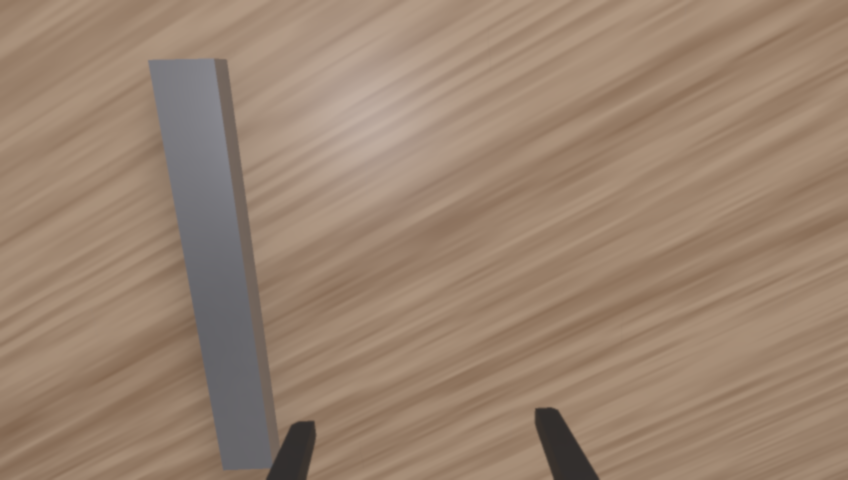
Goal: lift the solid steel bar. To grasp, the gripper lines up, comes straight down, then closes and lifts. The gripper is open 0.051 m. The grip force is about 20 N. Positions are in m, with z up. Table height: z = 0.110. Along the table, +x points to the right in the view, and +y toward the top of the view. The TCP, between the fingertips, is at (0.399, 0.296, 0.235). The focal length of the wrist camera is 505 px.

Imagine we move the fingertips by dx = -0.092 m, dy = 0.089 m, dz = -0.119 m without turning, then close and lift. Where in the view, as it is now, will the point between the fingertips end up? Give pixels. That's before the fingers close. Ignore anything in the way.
(183, 39)

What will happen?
The fingers miss it, and close on air.

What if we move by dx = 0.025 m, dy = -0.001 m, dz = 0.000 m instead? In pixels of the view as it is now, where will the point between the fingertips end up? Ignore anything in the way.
(533, 423)

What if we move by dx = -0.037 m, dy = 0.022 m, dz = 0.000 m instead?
(253, 341)

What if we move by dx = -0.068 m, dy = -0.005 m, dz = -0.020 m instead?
(172, 393)

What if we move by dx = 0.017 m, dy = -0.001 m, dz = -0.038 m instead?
(477, 342)

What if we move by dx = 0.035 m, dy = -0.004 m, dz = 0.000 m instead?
(574, 431)

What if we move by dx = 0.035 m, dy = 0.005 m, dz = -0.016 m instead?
(555, 363)
